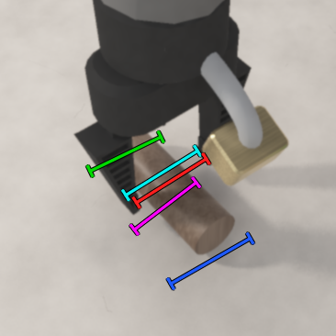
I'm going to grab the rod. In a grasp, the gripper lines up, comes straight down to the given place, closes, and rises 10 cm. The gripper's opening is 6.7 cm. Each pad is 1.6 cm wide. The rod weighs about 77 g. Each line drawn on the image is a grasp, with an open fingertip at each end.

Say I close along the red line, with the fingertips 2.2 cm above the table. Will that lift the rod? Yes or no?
Yes
